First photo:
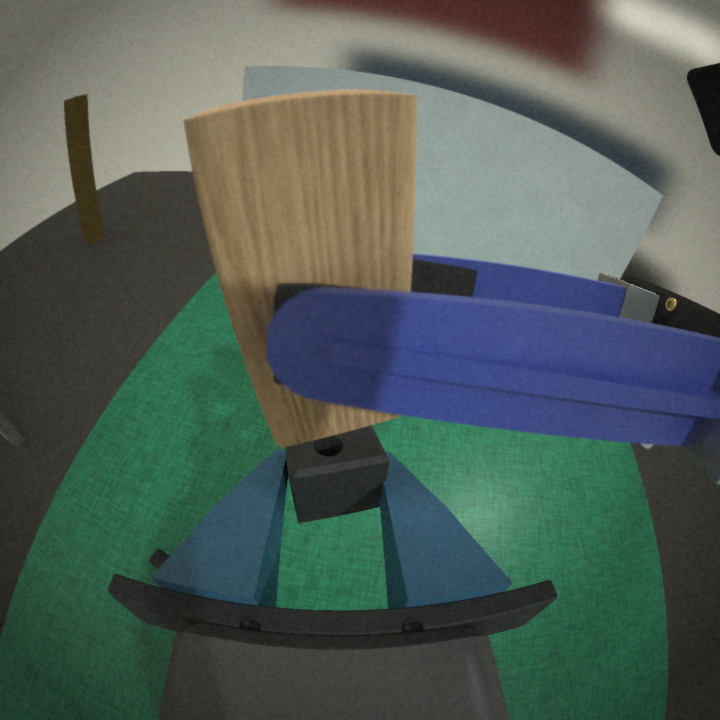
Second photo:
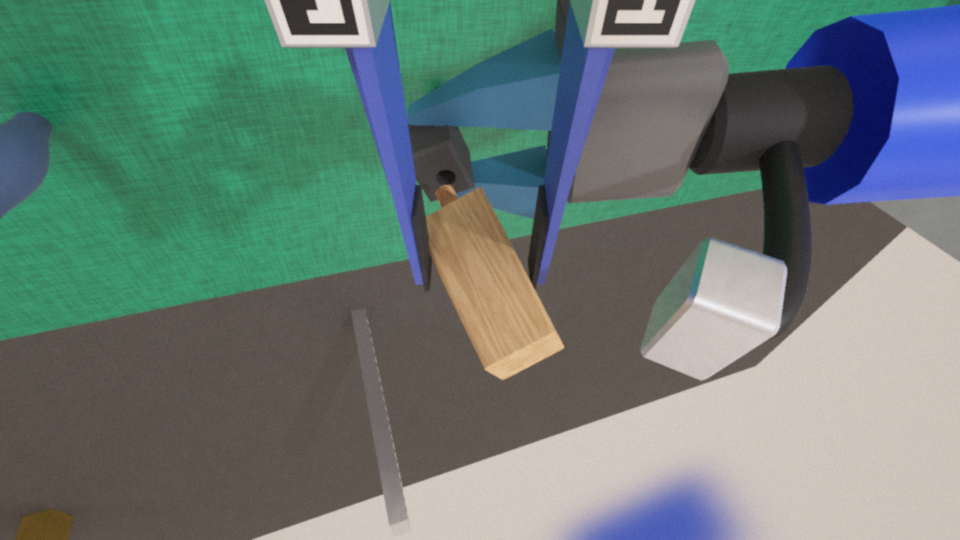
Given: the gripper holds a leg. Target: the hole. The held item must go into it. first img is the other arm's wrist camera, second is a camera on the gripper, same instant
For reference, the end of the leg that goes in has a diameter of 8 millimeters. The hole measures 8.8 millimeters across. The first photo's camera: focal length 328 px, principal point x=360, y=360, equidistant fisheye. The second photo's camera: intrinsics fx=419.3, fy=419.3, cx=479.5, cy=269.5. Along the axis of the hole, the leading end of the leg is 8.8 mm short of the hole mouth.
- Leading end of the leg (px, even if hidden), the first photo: x=331, y=421
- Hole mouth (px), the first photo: x=328, y=445
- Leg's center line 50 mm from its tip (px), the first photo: x=309, y=263
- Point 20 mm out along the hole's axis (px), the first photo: x=330, y=391
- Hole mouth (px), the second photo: x=445, y=177
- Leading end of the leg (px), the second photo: x=444, y=191
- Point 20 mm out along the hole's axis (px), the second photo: x=448, y=211
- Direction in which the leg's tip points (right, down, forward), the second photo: [-0.39, -0.79, 0.46]
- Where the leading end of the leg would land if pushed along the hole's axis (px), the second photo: x=443, y=176
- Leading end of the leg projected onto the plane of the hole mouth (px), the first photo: x=330, y=442
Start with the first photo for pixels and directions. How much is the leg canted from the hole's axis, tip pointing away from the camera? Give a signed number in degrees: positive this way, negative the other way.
17
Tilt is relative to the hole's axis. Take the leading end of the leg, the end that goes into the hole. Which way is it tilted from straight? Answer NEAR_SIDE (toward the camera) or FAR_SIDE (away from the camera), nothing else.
FAR_SIDE
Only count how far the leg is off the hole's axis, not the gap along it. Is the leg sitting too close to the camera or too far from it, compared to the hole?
Too far
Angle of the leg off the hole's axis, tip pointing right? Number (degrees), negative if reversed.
6
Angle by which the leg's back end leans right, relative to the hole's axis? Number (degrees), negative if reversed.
-6
